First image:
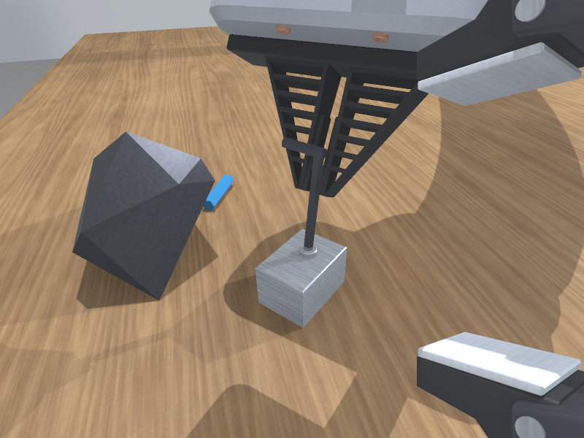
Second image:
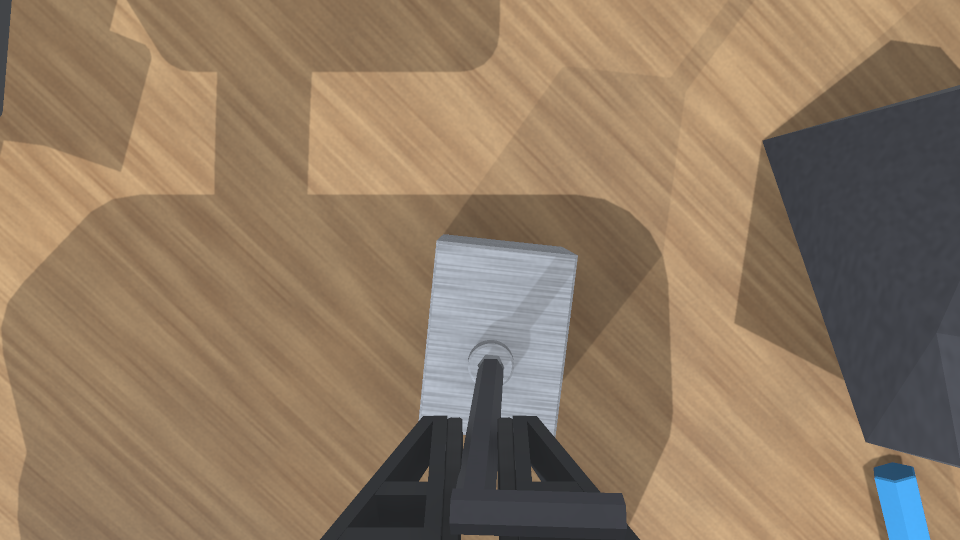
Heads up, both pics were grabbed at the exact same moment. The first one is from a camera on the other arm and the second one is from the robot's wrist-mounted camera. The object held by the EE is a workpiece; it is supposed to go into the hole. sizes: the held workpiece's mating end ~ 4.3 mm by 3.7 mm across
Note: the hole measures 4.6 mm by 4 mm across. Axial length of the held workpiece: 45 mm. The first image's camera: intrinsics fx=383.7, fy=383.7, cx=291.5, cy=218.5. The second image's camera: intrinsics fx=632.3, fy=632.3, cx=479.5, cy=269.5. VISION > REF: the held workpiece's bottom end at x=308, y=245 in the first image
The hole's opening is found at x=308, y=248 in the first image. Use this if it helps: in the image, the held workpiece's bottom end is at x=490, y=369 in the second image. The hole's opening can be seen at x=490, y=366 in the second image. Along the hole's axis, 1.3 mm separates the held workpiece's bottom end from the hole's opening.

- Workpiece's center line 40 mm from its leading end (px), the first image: x=318, y=158
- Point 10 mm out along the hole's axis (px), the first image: x=308, y=229
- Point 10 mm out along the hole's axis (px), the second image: x=492, y=383
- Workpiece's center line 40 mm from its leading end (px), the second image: x=474, y=499
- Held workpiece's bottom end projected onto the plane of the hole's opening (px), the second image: x=490, y=367
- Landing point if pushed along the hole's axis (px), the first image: x=308, y=248

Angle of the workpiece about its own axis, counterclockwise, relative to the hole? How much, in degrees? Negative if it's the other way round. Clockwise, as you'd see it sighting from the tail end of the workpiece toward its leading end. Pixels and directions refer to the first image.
6

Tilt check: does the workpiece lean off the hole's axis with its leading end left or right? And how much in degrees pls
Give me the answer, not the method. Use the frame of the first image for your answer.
Left, 5°

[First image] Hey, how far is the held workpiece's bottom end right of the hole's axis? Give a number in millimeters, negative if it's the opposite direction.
0

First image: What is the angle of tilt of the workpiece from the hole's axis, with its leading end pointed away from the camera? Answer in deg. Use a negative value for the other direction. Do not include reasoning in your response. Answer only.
-2

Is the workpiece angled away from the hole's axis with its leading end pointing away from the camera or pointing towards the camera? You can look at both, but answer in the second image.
Towards

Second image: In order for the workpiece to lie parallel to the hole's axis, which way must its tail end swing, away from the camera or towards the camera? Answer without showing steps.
Towards
